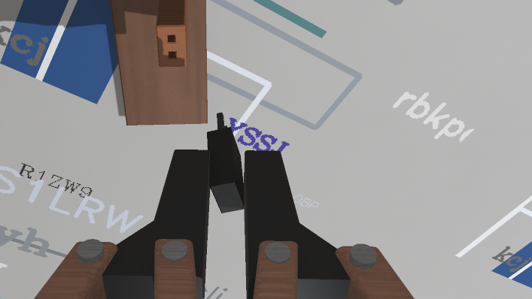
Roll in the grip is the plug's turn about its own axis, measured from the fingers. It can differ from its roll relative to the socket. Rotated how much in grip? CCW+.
+14°

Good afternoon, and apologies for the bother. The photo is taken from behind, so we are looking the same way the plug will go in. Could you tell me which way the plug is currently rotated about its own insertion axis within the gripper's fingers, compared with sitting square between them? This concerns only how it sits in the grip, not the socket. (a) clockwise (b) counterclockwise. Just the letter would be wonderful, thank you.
b

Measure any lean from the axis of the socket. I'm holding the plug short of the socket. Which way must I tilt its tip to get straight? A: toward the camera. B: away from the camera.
B

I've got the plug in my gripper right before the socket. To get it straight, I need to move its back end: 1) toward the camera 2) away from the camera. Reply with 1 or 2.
1

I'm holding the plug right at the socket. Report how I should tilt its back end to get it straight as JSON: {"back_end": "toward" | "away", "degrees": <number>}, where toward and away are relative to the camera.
{"back_end": "toward", "degrees": 9}

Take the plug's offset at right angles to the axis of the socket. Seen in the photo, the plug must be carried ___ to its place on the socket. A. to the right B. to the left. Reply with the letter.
B

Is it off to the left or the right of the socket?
right

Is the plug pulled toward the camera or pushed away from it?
pushed

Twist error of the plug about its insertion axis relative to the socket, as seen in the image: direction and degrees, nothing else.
counterclockwise 15°

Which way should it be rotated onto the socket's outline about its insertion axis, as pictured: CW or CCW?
CW

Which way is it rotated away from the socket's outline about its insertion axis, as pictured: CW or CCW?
CCW
